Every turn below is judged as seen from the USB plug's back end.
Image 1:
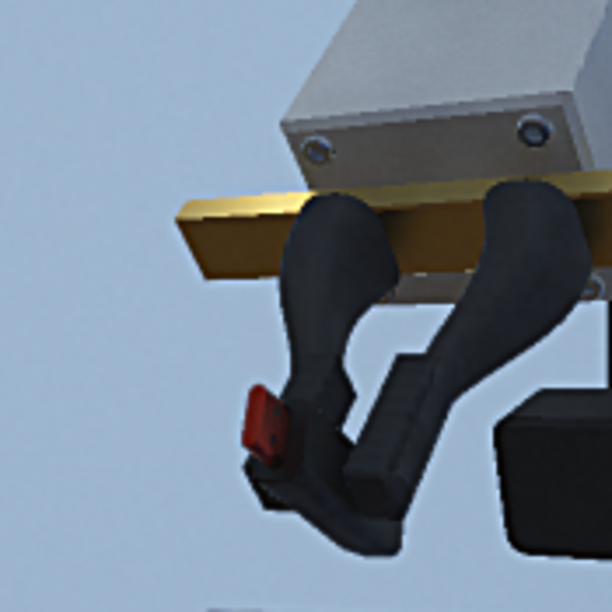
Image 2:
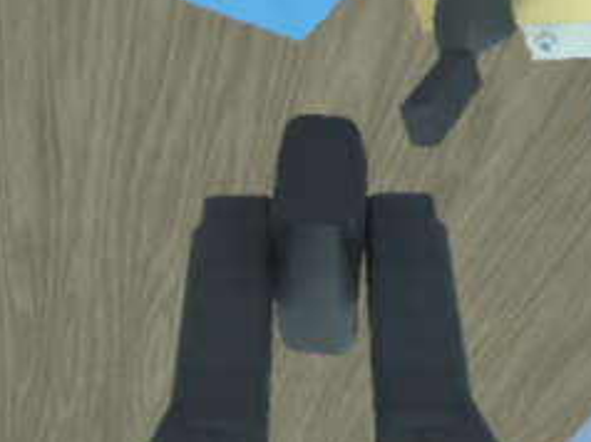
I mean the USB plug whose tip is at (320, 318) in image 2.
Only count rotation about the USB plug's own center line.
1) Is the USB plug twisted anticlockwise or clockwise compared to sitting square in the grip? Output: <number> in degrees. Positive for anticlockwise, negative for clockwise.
-6
